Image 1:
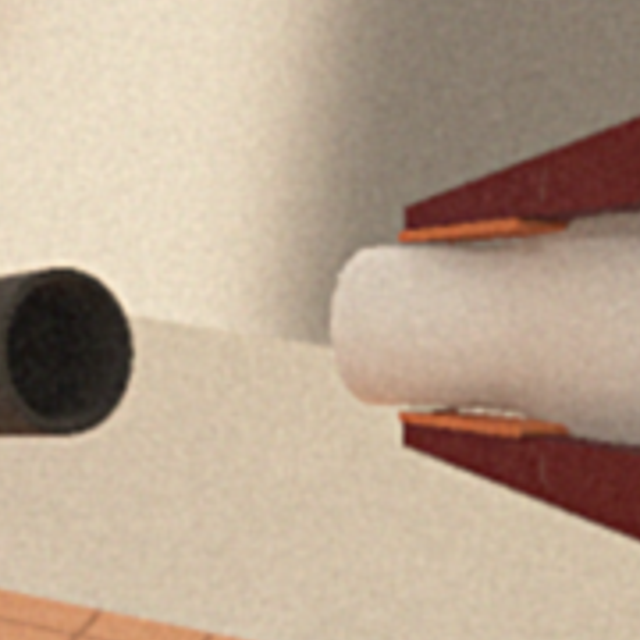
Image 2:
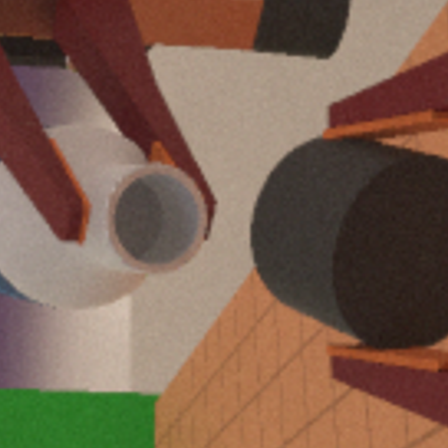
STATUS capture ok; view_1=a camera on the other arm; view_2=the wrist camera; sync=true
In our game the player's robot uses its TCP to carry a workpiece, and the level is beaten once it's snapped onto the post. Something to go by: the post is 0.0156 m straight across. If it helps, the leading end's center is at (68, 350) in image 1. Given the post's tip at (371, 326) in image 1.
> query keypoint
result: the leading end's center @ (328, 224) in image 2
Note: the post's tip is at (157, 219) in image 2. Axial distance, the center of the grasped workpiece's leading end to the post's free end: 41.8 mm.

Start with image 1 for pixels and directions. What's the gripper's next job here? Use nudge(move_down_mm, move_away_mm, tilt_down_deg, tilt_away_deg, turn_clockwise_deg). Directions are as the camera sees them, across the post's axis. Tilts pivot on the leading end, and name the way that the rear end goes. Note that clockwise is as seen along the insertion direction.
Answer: nudge(-3.2, -0.2, -4, -10, 0)
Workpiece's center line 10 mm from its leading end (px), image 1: (21, 355)
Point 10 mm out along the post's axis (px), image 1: (289, 325)
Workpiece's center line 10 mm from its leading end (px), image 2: (382, 243)
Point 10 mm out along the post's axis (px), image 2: (185, 220)
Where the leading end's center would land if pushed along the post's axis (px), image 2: (178, 220)
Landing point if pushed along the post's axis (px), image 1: (371, 357)
